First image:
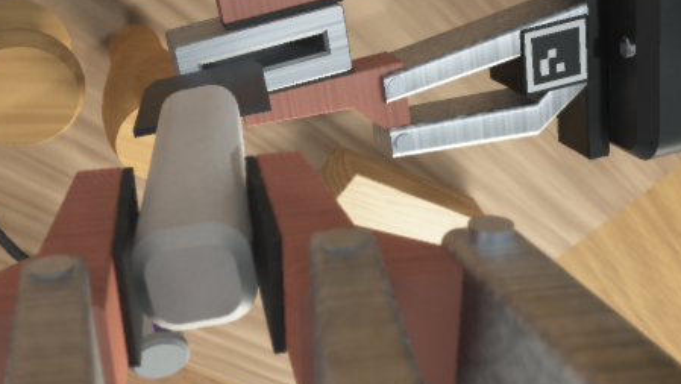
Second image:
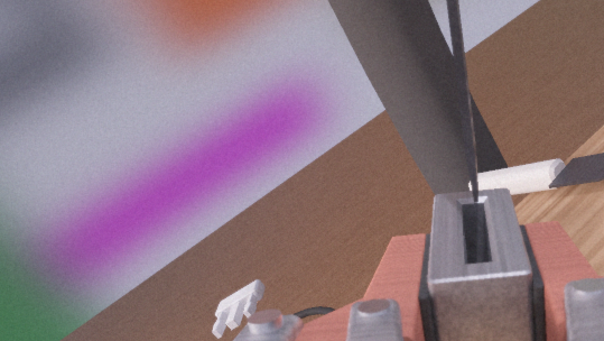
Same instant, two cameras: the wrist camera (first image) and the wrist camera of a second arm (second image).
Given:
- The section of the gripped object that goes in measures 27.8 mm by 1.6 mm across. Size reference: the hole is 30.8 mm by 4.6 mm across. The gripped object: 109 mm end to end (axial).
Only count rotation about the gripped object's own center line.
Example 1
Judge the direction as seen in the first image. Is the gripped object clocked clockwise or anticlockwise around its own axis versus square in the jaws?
anticlockwise
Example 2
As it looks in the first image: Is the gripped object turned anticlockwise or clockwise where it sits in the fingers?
anticlockwise
